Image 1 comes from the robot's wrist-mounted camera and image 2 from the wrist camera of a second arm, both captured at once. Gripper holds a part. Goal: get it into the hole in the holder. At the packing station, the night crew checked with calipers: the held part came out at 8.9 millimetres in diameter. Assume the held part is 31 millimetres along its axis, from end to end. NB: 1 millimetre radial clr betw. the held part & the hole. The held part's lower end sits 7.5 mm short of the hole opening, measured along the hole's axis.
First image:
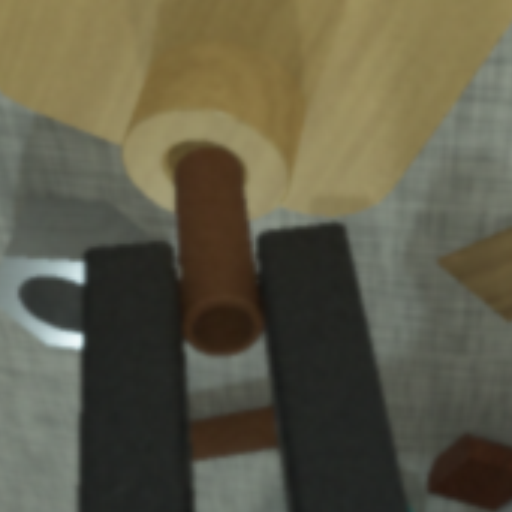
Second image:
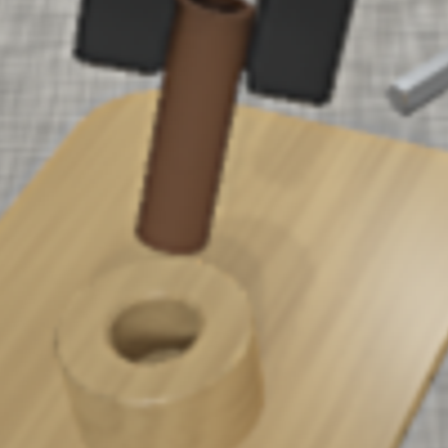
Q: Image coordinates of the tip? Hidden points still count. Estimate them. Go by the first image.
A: (207, 176)

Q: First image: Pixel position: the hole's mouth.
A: (204, 169)

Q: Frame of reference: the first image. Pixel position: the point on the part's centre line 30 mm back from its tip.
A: (222, 324)

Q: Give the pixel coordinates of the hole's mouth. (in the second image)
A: (154, 326)

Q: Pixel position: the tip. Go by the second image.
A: (171, 236)

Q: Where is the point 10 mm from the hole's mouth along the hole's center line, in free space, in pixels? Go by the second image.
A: (141, 267)

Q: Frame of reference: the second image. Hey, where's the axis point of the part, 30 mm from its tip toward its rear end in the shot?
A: (215, 6)

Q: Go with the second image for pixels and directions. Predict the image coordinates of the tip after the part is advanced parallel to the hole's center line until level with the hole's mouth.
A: (180, 280)

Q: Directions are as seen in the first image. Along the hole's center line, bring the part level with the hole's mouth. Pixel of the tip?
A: (219, 134)

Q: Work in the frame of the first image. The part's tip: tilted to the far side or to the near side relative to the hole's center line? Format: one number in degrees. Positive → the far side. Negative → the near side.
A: +19.0

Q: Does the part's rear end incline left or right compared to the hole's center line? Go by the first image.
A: right

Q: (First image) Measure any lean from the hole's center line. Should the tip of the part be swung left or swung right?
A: It should be swung right.

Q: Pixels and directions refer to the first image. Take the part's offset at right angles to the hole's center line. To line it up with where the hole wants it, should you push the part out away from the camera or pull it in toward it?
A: Push out

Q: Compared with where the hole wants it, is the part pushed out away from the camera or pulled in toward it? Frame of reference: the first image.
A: Pulled in

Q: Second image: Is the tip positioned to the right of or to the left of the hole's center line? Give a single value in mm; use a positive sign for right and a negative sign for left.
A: +4
